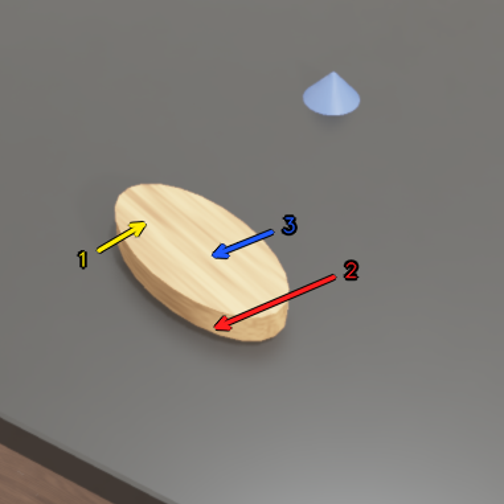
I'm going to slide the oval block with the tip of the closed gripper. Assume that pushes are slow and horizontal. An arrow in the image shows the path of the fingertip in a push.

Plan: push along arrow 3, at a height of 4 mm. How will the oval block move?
It slides along with almost no turn.
